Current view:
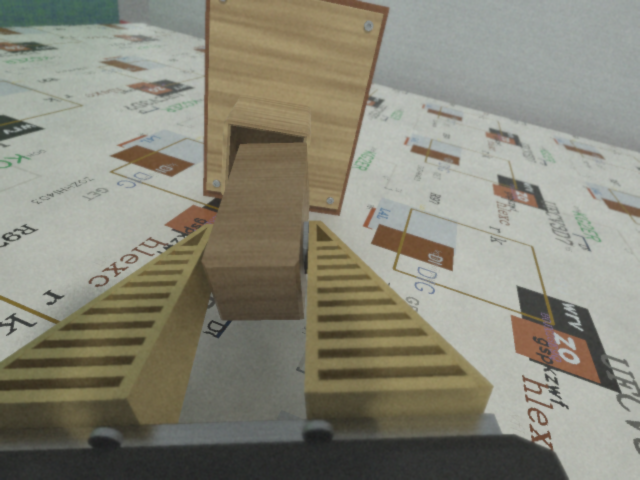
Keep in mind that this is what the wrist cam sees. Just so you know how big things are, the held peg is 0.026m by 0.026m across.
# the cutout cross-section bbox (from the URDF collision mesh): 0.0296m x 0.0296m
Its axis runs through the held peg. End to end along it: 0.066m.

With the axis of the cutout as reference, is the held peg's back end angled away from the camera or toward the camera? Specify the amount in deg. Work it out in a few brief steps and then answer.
Tip at (277, 170)
50 mm back along its center line: (262, 254)
If it were straight, that would be at (264, 237)
The difference has a component of 18.3 px away from the camera
At about 2.61 px/mm, that's 18.3 / 2.61 = 7.0 mm
Its back end leans asin(7.0 / 50) = 8° that way, so its tip points toward the camera
Answer: Away, 8°
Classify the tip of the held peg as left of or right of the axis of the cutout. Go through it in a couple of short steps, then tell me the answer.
Tip at (277, 170), cutout at (264, 166)
Gap along the axis ≈ 4.1 mm
Pushed straight in, it lands at (277, 166)
Its miss has a component of 13.4 px right
Scale that way ≈ 2.4 px/mm
Offset = 13.4 / 2.4 = 5.6 mm
Answer: Right
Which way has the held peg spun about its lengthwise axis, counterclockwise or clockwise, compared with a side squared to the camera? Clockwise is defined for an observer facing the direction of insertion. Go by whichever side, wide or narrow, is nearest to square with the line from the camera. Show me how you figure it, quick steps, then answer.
Across its tip, its midline runs from (248, 170) to (305, 169)
Square to the camera, that would run from (248, 164) to (305, 175)
So it's rolled about 14° counterclockwise
Answer: Counterclockwise
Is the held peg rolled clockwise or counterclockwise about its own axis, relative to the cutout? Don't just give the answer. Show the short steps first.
Across its tip, its midline runs from (248, 170) to (305, 169)
Matched to the cutout, that would run from (248, 165) to (305, 174)
So it's rolled about 12° counterclockwise
Answer: Counterclockwise
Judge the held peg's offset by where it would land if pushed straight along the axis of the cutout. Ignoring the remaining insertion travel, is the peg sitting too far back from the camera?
No.
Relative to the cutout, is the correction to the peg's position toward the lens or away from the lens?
Away from the lens
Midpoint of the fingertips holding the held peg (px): (264, 235)
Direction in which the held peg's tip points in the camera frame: [0.00, -0.67, 0.74]
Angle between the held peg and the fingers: 8°
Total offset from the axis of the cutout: 5.8 mm
